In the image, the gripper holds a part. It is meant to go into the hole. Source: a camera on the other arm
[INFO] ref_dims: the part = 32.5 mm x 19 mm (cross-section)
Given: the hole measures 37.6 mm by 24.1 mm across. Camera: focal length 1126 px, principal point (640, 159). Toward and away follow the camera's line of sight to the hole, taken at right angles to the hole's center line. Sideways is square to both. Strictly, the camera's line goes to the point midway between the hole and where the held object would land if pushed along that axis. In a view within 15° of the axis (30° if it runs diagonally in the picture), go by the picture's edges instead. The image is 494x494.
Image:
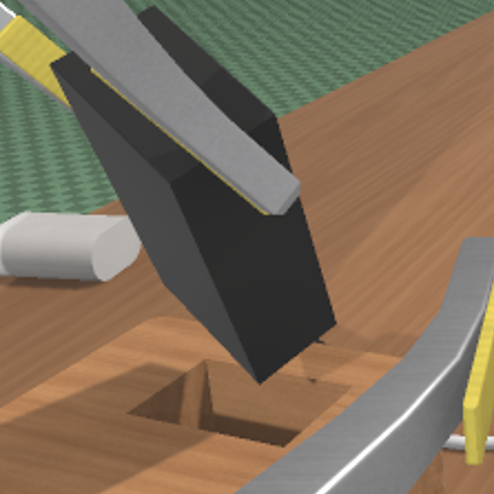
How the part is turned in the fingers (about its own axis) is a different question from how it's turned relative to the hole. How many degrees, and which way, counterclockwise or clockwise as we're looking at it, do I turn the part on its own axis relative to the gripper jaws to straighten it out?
4 degrees counterclockwise
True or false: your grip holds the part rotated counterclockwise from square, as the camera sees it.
False
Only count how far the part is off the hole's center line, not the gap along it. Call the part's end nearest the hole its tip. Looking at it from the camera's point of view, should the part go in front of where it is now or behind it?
front
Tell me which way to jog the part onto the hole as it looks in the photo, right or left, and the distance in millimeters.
Left, 4 millimeters
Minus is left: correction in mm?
-4 mm
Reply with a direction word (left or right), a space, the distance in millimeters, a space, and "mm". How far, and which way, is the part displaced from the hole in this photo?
right 4 mm
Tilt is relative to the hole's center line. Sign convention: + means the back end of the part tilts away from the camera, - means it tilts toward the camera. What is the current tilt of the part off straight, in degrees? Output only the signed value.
-34
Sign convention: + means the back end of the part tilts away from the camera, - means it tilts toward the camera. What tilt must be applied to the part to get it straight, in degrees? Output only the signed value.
+34
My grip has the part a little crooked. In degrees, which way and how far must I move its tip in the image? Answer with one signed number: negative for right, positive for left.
8°
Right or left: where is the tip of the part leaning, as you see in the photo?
right
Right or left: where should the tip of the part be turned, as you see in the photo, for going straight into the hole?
left
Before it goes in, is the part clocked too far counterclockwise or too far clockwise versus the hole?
clockwise
